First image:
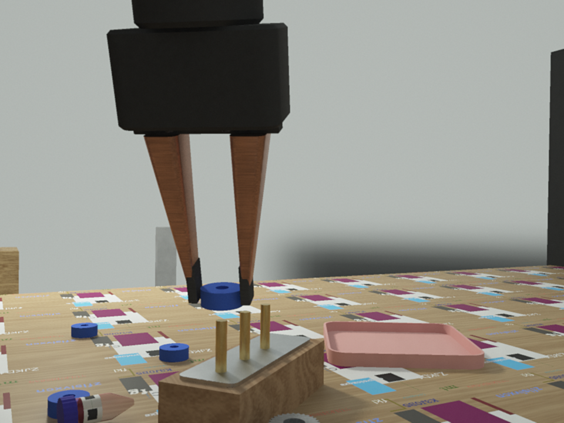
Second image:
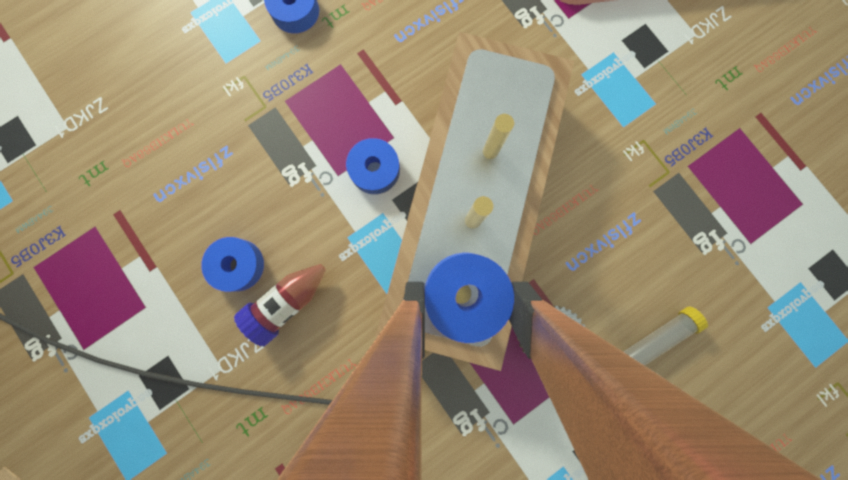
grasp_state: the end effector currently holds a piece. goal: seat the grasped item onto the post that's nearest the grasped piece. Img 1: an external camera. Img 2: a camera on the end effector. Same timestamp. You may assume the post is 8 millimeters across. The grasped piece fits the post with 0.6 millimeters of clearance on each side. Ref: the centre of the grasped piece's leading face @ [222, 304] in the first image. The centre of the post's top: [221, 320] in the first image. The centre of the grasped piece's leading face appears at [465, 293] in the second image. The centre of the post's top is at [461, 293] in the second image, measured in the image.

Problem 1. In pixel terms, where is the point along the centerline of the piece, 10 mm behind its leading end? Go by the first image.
[222, 290]
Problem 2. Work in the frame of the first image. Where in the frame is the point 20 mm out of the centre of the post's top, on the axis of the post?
[221, 291]
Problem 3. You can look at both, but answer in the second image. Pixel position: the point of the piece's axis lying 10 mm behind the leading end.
[468, 297]
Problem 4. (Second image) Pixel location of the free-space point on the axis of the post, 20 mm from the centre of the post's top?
[466, 293]
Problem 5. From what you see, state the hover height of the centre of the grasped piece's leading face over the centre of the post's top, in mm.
11.0
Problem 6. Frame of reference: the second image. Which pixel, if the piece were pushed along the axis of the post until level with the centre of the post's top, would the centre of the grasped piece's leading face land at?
[462, 293]
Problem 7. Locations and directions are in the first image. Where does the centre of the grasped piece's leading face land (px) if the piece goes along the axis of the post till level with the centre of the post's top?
[222, 320]
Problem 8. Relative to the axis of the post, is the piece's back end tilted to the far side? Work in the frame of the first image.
no
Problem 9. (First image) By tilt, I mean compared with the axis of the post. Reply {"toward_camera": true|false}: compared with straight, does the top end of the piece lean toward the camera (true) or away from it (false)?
{"toward_camera": true}
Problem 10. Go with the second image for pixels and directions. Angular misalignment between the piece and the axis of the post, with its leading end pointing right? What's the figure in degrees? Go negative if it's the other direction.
0
